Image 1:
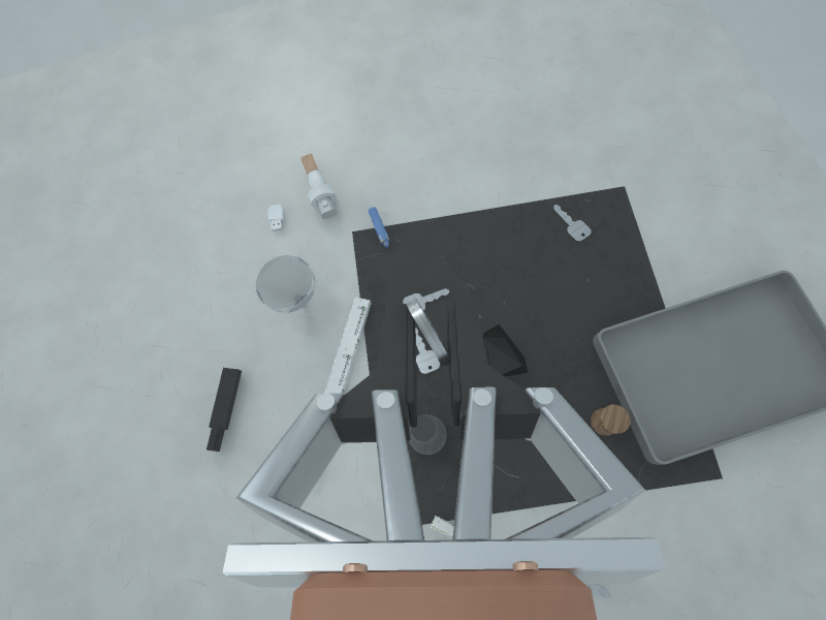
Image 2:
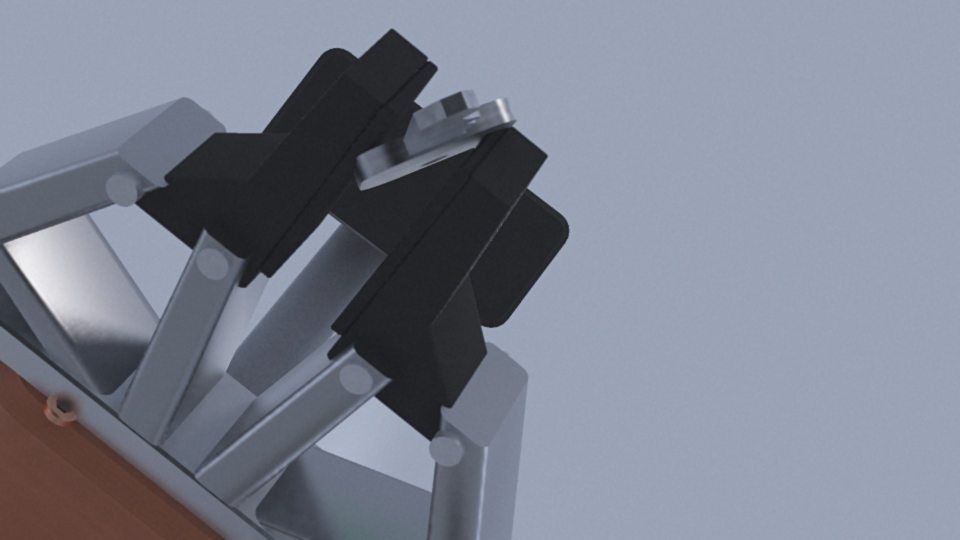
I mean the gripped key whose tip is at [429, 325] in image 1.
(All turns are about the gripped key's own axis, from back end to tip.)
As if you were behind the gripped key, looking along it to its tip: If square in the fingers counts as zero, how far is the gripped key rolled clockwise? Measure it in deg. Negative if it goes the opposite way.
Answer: -29

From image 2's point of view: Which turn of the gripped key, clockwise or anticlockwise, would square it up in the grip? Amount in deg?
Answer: 29 degrees anticlockwise
